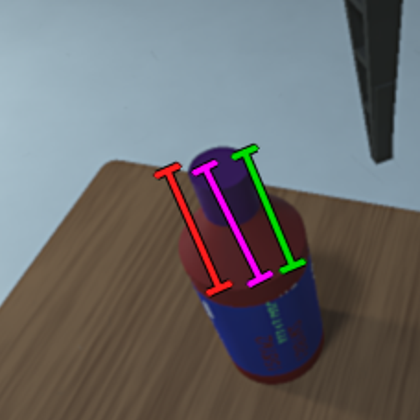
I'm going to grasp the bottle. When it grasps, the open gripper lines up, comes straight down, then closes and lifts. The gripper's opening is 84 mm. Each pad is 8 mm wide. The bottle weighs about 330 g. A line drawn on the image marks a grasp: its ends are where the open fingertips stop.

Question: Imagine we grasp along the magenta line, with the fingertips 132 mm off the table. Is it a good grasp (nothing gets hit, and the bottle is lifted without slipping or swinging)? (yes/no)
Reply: yes
